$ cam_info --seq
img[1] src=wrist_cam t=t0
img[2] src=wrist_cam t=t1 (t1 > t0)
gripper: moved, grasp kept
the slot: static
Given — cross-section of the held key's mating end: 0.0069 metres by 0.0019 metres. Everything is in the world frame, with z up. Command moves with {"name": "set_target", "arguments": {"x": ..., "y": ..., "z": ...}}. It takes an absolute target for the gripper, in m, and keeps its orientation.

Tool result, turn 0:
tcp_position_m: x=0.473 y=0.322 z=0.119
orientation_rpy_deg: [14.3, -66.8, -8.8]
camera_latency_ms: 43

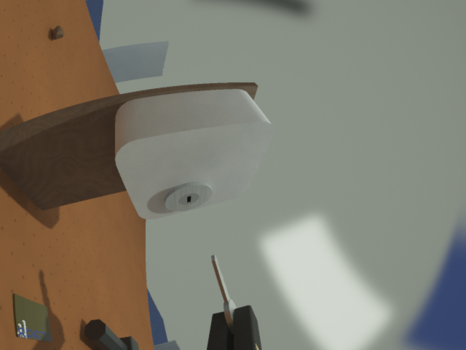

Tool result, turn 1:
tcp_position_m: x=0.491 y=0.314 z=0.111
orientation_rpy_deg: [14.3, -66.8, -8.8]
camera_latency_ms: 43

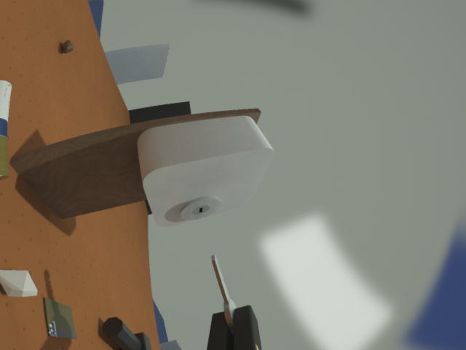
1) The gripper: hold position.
{"name": "set_target", "arguments": {"x": 0.491, "y": 0.314, "z": 0.111}}
